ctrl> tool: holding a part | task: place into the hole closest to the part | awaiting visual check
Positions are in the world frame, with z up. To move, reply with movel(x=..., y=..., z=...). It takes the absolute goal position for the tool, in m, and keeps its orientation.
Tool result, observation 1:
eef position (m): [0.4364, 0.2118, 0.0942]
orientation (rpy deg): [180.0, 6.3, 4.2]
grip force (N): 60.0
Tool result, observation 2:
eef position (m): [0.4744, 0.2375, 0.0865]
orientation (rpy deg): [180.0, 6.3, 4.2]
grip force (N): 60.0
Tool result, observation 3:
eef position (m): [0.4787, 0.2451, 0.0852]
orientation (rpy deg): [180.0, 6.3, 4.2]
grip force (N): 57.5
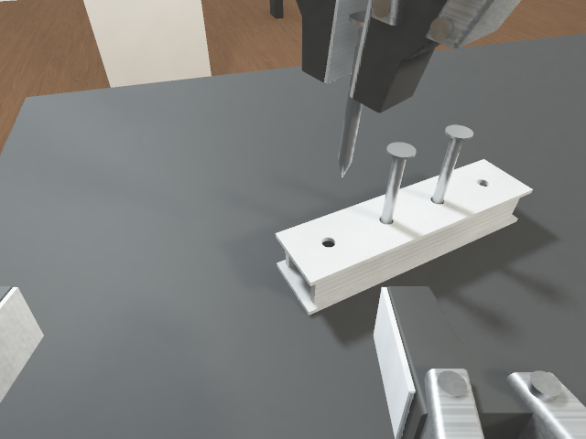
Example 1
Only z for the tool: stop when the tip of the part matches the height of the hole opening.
movel(x=0.4787, y=0.2451, z=0.0549)
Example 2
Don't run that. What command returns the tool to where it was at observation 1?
movel(x=0.4364, y=0.2118, z=0.0942)
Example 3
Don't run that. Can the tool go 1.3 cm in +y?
movel(x=0.4787, y=0.2581, z=0.0852)
